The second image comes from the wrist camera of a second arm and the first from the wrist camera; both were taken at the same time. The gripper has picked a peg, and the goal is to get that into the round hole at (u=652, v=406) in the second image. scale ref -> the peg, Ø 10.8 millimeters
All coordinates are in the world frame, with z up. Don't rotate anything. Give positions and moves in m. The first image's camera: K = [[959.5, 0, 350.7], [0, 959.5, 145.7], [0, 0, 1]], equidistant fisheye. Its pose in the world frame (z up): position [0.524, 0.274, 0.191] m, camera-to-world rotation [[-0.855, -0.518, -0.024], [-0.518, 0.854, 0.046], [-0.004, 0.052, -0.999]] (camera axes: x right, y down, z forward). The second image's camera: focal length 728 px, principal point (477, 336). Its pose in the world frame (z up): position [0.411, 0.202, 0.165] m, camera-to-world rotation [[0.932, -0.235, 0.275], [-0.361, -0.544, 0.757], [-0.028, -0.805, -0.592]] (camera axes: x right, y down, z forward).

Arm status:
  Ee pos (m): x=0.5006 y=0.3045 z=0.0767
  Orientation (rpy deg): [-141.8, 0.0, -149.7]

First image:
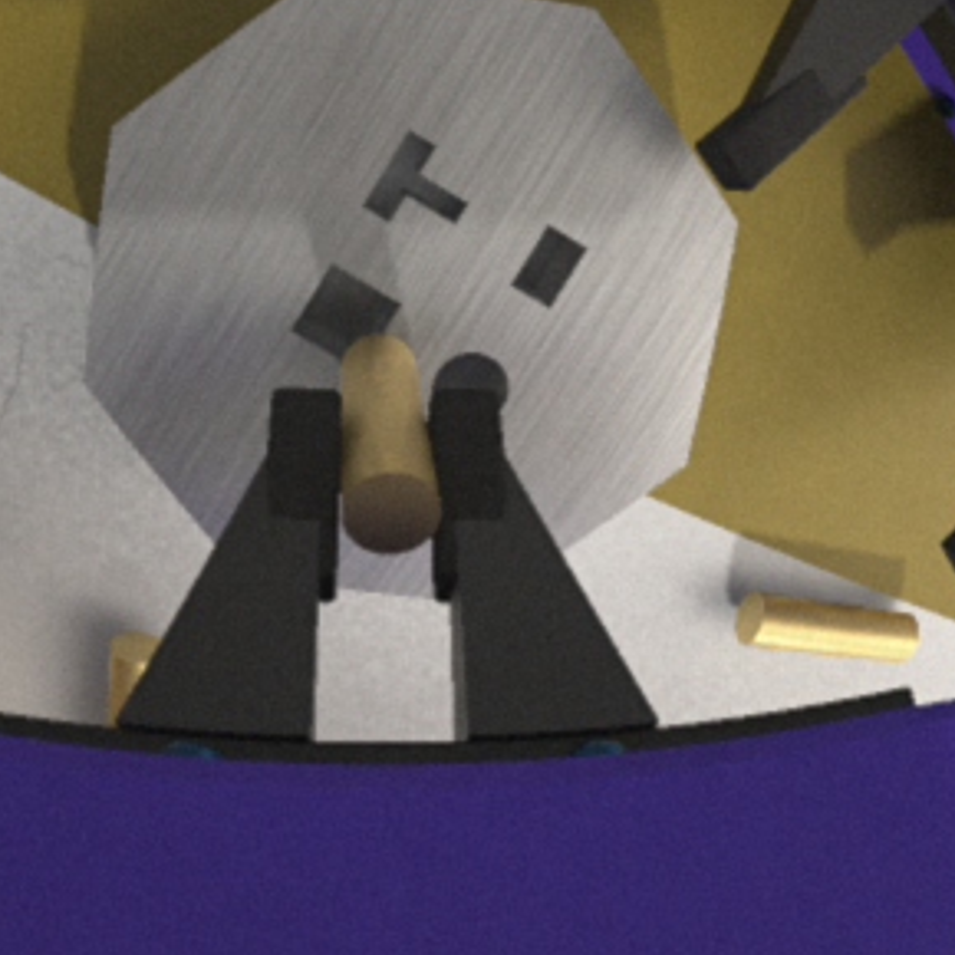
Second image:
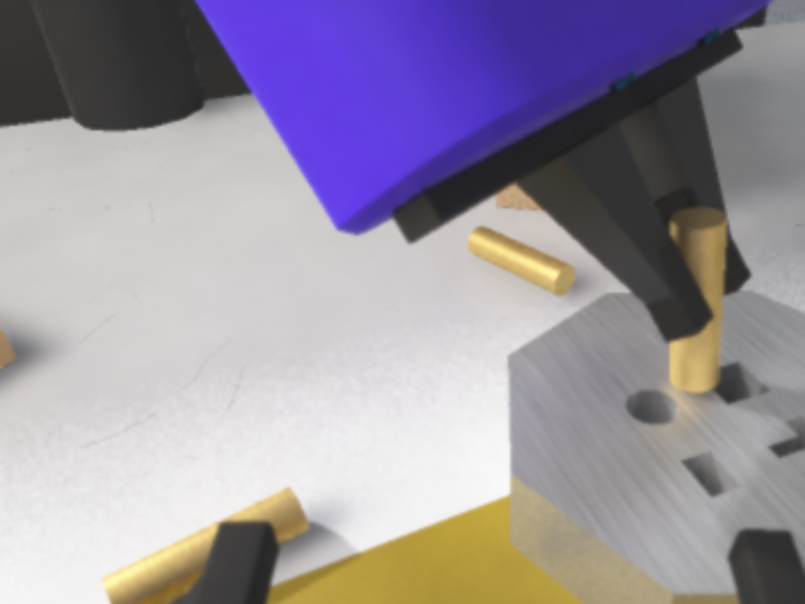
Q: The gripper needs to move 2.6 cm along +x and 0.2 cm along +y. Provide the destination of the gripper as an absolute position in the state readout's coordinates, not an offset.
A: x=0.5266 y=0.3065 z=0.0767
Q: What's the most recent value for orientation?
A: [-141.8, 0.0, -149.7]
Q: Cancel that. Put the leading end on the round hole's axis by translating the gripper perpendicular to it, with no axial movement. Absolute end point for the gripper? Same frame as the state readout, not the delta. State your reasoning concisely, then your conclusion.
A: Now at x=0.5006 y=0.3045 z=0.0767
Move by x=-0.0135 y=-0.0039 z=0.0000
x: 0.5006 - 0.0135 = 0.4871
y: 0.3045 - 0.0039 = 0.3006
z: 0.0767 + 0.0000 = 0.0767
Final answer: x=0.4871 y=0.3006 z=0.0767
